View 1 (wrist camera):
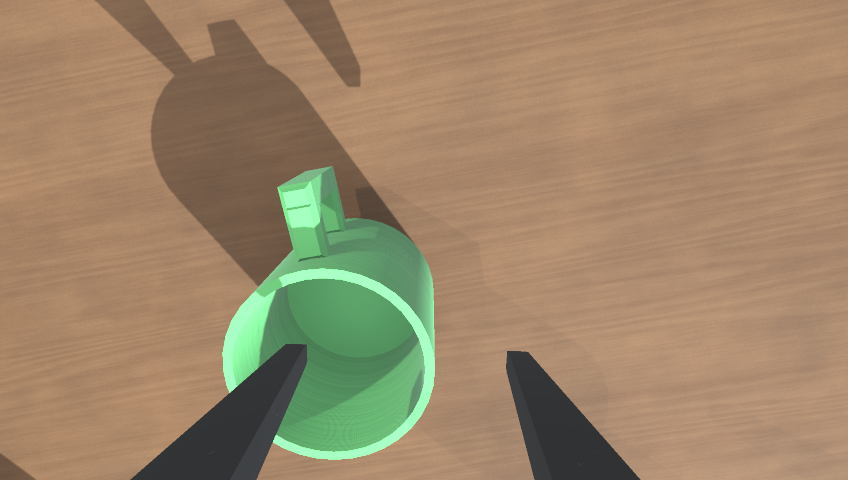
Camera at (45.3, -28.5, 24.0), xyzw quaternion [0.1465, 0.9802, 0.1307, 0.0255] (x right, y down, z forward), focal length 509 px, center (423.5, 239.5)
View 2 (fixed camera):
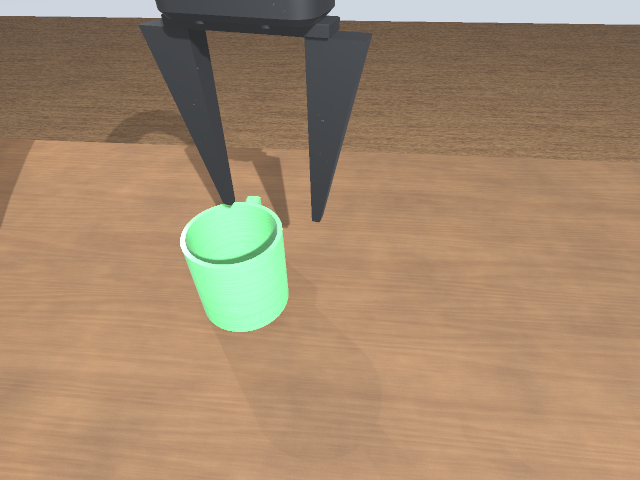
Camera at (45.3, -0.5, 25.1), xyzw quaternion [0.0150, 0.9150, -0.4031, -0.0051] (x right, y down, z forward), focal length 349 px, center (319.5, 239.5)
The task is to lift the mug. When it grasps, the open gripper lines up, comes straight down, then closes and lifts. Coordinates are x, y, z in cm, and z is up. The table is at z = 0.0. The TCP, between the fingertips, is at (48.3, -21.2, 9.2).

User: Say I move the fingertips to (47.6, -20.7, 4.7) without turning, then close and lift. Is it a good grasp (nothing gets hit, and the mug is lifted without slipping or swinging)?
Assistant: Yes.
